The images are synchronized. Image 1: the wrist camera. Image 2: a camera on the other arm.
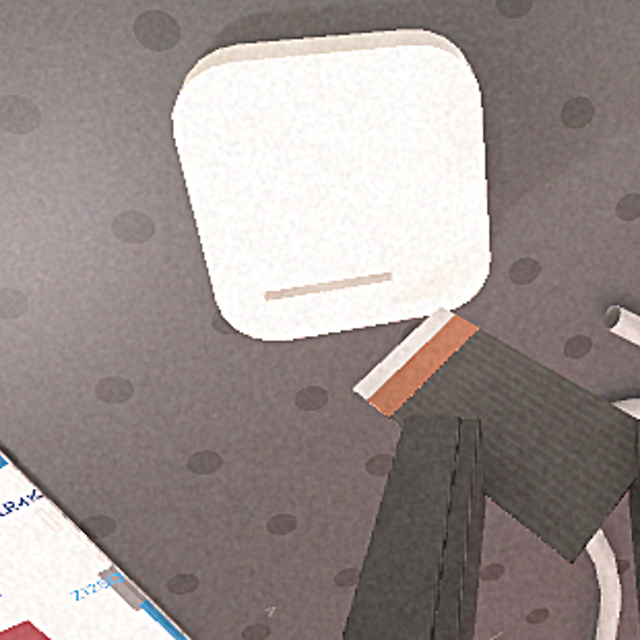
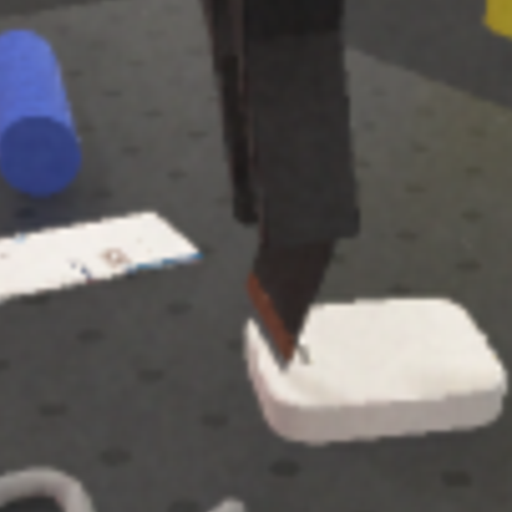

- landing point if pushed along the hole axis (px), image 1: (395, 320)
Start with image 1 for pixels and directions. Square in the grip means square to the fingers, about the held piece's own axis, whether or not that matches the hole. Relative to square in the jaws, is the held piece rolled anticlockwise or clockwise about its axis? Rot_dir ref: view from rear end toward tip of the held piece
anticlockwise
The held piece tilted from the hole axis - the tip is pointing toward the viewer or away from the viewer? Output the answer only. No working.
away
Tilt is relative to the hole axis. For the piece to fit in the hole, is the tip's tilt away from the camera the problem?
Yes
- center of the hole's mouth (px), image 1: (328, 287)
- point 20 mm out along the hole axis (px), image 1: (329, 374)
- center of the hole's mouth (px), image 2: (298, 342)
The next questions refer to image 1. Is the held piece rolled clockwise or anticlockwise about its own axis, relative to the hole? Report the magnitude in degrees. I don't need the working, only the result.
19 degrees anticlockwise
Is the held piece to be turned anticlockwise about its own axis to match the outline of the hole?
no
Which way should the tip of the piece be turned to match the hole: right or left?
Right
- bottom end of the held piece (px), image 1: (399, 347)
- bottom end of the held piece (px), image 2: (263, 337)
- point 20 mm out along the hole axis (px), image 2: (297, 250)
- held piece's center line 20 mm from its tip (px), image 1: (479, 401)
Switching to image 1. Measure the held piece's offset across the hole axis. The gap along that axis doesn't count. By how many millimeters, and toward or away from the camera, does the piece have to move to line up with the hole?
8.1 mm toward the camera.
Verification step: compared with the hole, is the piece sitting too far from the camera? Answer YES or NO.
YES
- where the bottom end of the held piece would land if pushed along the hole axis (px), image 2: (264, 368)
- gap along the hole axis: 6.7 mm
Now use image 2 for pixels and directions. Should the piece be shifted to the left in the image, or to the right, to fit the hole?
It should be shifted to the right.
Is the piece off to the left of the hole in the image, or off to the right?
It's off to the left.
